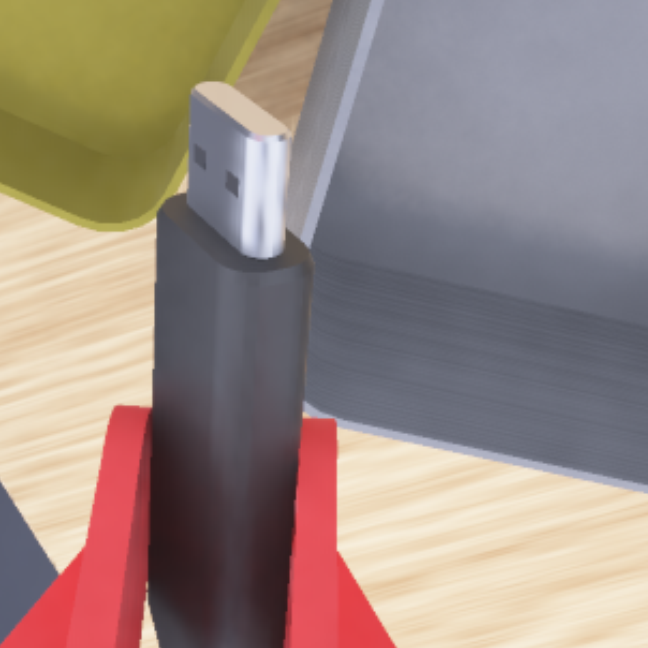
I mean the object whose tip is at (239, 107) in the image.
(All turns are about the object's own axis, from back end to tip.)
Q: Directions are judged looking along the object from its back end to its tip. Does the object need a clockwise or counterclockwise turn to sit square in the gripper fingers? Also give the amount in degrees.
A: 31 degrees counterclockwise
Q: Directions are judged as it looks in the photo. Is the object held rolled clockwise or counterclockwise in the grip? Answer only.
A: Counterclockwise
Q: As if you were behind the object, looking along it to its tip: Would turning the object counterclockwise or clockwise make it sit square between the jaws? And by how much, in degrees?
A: 31 degrees counterclockwise
